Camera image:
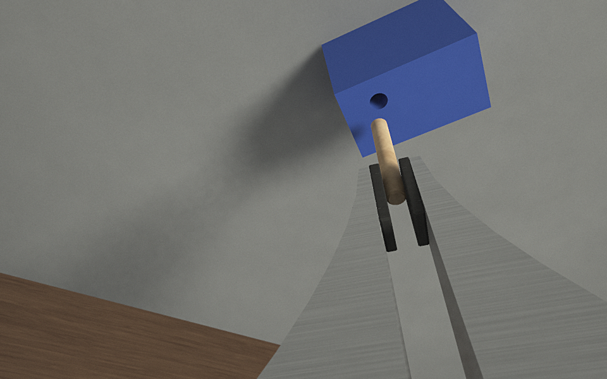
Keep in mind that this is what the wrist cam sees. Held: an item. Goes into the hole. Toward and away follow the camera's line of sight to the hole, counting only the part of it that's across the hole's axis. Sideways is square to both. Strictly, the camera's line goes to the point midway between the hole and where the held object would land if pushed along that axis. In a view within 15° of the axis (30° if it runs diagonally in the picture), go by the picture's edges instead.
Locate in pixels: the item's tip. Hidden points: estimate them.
[378, 124]
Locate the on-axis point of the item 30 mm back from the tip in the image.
[394, 191]
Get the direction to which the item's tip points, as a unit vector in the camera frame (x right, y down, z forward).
[0.00, -0.65, 0.76]
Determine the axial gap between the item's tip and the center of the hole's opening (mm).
4.8 mm
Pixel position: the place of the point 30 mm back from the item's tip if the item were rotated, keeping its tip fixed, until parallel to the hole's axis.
[403, 189]
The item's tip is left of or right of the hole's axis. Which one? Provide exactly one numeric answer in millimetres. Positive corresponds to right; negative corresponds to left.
-2.4
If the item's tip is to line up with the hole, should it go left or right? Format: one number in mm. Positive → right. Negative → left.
2.4
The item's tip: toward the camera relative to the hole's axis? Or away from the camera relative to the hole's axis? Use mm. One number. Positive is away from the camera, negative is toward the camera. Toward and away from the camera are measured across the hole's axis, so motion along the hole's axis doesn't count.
4.3
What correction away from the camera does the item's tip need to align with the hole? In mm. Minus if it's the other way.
-4.3
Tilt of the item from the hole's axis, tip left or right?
right
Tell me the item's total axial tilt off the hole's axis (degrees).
4°
